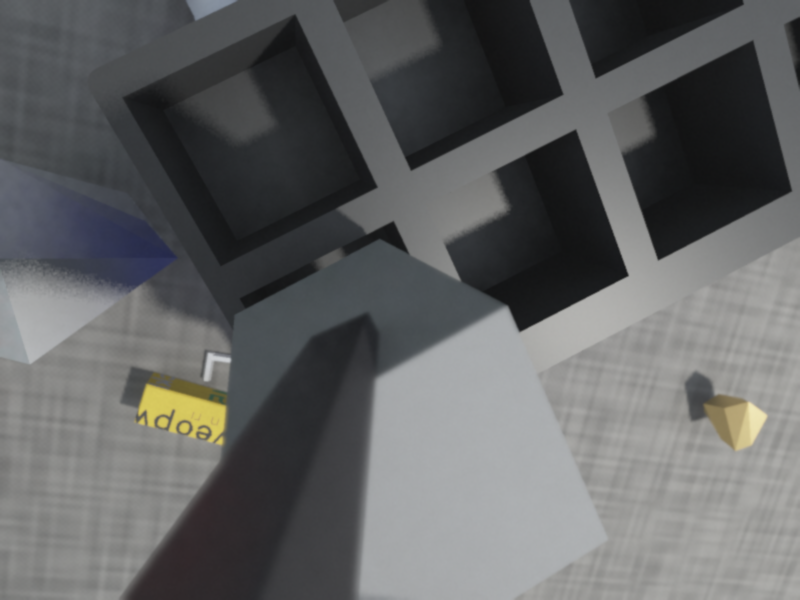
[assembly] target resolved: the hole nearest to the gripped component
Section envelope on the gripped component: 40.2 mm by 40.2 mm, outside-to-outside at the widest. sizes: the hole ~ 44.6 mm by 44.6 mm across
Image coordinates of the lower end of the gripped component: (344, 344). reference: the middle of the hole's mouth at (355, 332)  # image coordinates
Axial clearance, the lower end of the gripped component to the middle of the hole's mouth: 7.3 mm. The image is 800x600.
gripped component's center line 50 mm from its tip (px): (387, 421)
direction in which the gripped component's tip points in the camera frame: [-0.24, -0.21, 0.95]
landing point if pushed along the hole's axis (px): (342, 335)
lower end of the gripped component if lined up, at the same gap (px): (358, 340)

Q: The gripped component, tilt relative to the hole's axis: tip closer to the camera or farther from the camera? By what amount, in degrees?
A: farther, 1°
